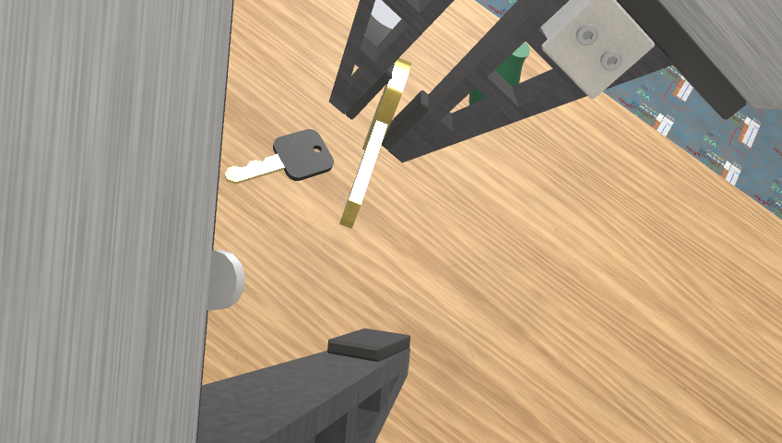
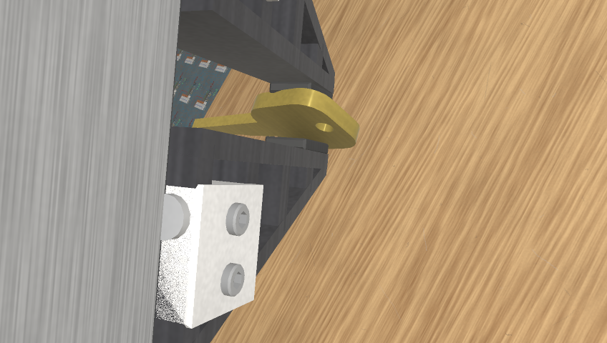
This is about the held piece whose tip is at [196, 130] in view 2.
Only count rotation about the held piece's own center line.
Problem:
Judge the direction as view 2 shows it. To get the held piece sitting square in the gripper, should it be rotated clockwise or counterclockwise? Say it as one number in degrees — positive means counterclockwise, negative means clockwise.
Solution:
+21
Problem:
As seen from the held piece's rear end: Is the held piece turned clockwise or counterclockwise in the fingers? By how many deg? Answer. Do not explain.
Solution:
Clockwise, 21°
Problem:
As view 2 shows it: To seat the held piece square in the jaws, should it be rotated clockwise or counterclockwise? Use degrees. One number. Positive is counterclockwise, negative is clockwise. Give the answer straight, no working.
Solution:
+21
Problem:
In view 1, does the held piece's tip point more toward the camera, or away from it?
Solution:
Toward
